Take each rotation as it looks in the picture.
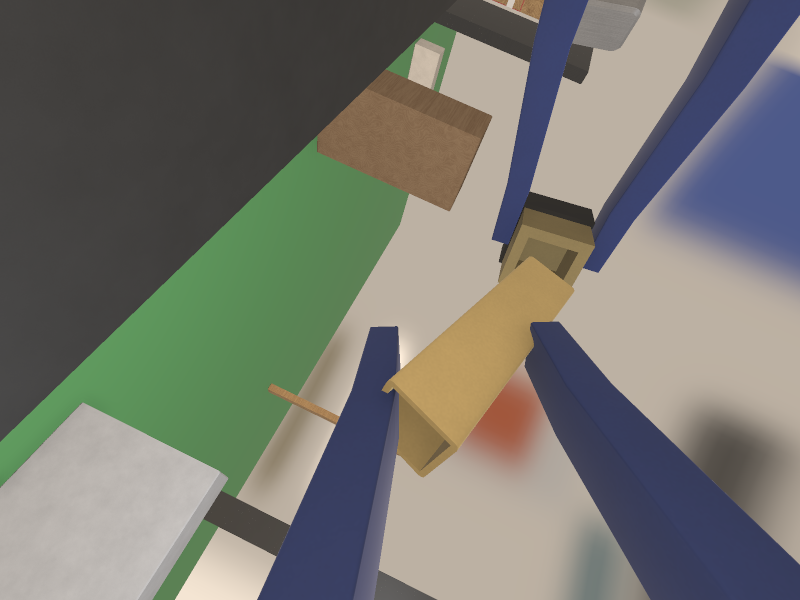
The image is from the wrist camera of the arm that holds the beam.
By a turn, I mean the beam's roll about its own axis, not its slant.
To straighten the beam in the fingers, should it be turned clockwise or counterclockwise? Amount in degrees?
Counterclockwise, 28.7°
